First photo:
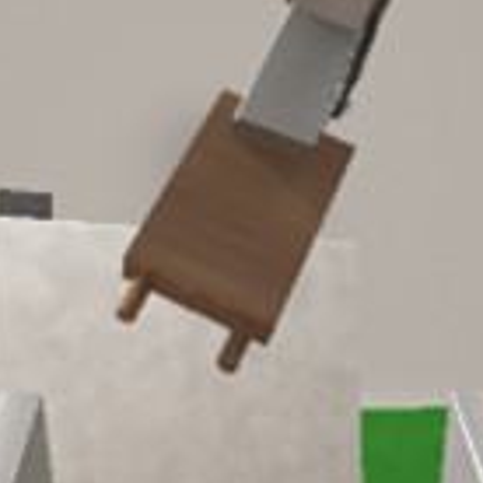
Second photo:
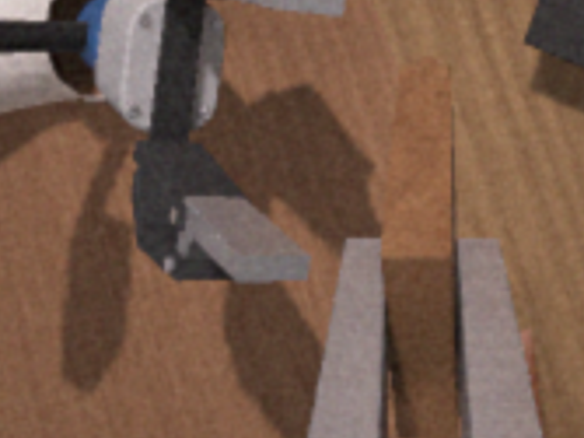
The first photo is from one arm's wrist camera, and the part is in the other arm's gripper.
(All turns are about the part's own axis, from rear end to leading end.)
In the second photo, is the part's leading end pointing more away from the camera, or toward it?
away

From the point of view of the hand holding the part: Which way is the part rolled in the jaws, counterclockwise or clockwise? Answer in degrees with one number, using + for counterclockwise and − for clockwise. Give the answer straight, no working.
2
